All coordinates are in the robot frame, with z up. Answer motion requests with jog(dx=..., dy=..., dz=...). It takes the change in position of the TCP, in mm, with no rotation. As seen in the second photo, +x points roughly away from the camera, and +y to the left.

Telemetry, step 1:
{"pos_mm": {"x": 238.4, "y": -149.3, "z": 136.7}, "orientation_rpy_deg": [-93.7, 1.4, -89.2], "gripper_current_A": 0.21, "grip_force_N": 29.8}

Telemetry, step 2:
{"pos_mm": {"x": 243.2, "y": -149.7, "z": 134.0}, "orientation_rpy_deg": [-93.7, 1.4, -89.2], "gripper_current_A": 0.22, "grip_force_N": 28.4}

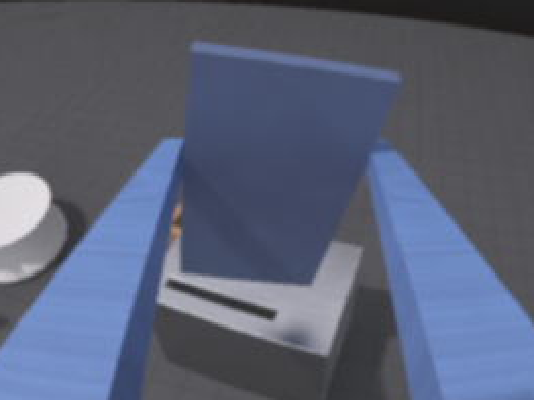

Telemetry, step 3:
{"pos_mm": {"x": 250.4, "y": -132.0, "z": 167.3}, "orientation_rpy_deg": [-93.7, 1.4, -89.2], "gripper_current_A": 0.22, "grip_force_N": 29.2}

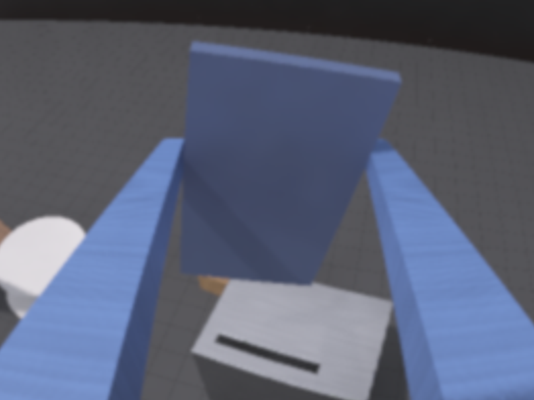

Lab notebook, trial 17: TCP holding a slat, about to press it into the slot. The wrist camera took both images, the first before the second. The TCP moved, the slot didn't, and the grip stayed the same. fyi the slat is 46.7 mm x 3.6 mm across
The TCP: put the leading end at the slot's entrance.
jog(dx=-1.6, dy=-4.9, dz=-55.6)
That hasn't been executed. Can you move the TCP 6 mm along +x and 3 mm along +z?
jog(dx=6.0, dy=0.0, dz=3.0)
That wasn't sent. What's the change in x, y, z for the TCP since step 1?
{"x": 12.0, "y": 17.3, "z": 30.6}
